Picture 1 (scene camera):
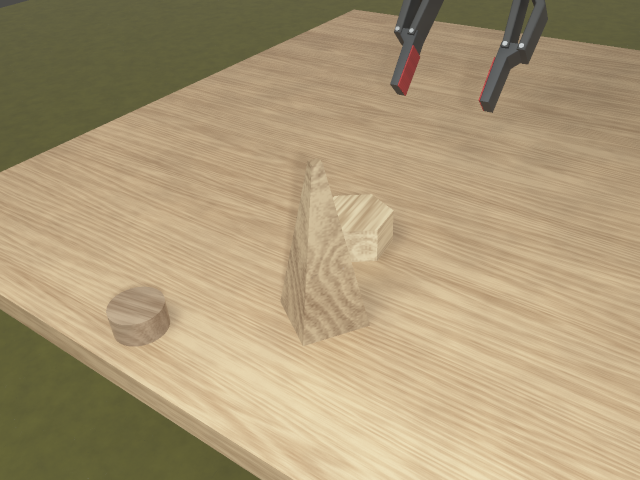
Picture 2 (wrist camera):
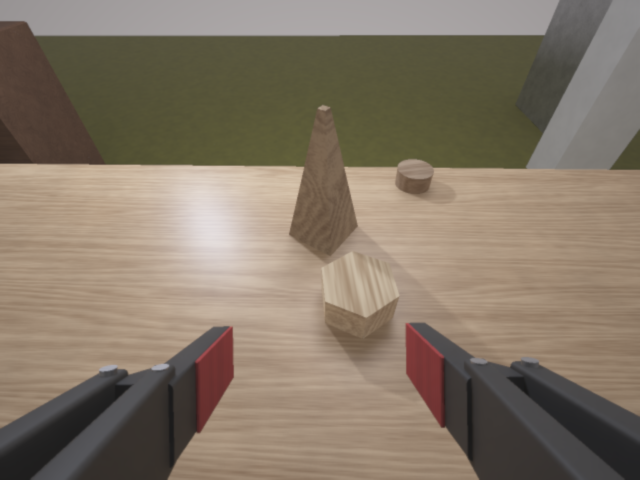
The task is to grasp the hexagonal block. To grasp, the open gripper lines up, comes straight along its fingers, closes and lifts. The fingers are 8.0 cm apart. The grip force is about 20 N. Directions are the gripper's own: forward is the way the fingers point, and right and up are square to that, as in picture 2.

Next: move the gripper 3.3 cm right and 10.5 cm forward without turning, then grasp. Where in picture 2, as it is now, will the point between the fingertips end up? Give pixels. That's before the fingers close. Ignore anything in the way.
(361, 303)

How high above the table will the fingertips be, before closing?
4.3 cm

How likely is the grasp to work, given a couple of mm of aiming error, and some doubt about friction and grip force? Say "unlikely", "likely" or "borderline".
unlikely

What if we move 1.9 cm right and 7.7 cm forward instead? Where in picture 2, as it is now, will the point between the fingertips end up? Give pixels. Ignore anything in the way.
(345, 311)

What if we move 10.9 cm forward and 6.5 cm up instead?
(317, 222)

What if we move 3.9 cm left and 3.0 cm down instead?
(238, 416)

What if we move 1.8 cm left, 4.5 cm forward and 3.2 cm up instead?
(288, 271)
